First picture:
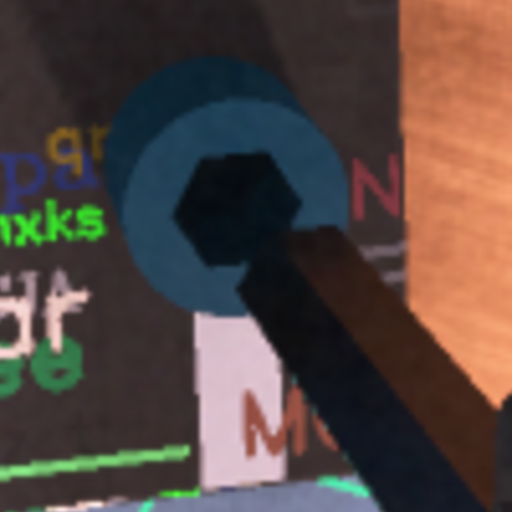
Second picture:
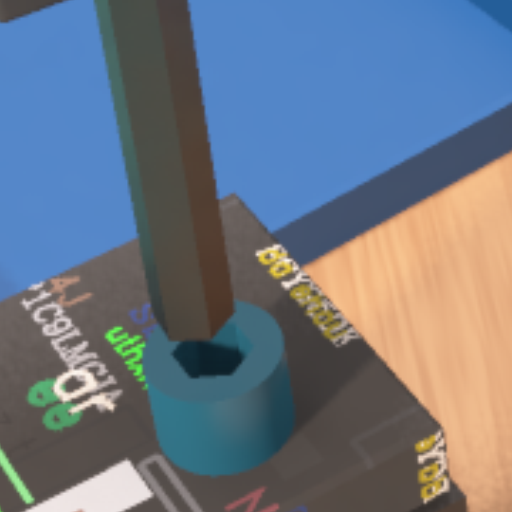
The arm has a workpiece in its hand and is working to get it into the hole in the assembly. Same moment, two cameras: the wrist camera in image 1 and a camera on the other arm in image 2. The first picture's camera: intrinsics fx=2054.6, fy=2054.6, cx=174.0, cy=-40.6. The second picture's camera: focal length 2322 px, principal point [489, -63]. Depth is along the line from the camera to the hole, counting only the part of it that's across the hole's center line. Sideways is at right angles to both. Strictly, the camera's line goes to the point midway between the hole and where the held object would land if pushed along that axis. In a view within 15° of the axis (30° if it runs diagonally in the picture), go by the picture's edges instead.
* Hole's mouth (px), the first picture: [237, 209]
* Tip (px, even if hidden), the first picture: [299, 281]
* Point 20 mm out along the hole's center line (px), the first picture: [290, 306]
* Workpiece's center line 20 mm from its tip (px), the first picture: [386, 395]
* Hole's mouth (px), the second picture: [212, 350]
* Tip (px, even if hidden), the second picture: [194, 316]
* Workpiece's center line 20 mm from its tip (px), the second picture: [174, 198]
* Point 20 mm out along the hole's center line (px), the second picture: [190, 230]
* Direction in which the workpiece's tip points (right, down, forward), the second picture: [0.03, 0.77, 0.63]
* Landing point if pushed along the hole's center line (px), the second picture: [205, 372]
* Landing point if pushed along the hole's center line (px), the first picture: [273, 237]
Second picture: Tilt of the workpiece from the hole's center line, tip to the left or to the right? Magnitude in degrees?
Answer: 1 degree left
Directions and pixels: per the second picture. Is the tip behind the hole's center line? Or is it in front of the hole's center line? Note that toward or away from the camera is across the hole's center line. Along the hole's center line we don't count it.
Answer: In front
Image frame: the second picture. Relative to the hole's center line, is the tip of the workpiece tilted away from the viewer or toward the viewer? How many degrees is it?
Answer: 4 degrees away
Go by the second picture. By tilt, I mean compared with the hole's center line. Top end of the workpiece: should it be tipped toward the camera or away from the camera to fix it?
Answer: away
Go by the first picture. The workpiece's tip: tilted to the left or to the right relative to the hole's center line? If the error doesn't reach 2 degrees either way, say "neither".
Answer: Left
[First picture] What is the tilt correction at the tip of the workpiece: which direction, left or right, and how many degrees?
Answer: Right, 3°
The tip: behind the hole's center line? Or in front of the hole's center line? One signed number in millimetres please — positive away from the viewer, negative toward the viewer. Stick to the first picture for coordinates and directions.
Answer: 3.4
